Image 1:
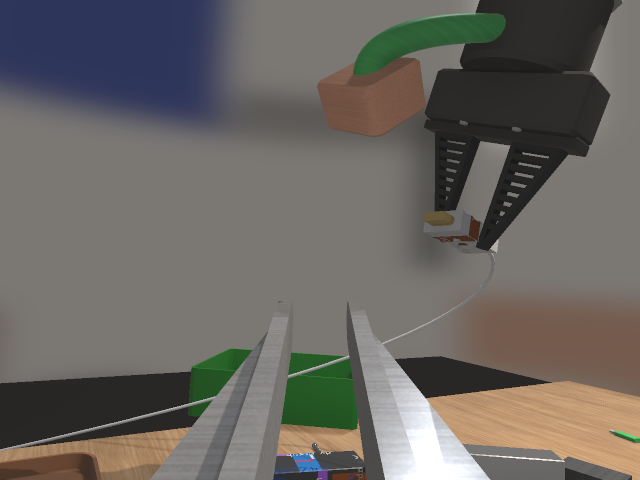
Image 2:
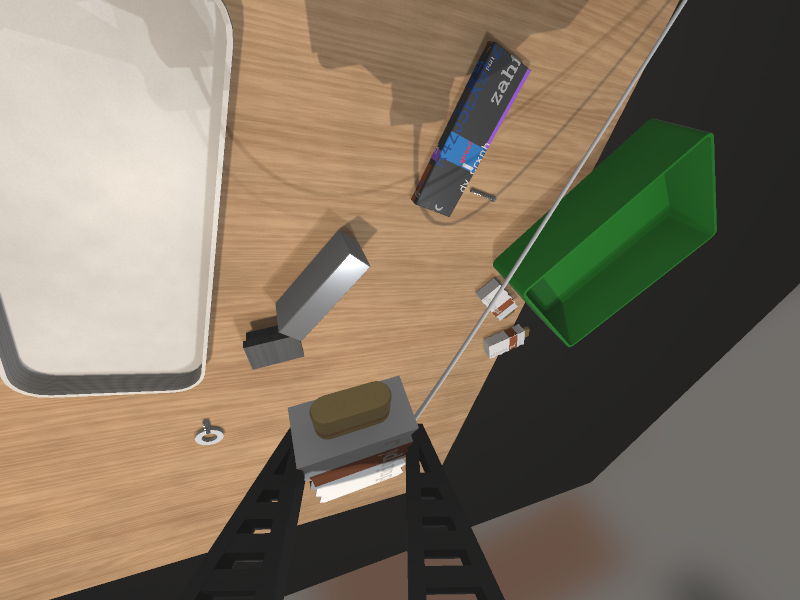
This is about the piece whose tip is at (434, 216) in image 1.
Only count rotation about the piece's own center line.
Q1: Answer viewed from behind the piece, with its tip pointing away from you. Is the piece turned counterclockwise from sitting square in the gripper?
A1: no

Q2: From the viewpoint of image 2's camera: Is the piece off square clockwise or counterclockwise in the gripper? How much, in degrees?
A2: counterclockwise, 19 degrees

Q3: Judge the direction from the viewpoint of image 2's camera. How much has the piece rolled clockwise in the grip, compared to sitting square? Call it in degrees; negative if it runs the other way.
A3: -19

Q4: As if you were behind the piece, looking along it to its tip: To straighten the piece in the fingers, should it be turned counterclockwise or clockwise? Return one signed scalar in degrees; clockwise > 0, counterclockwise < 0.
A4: -19
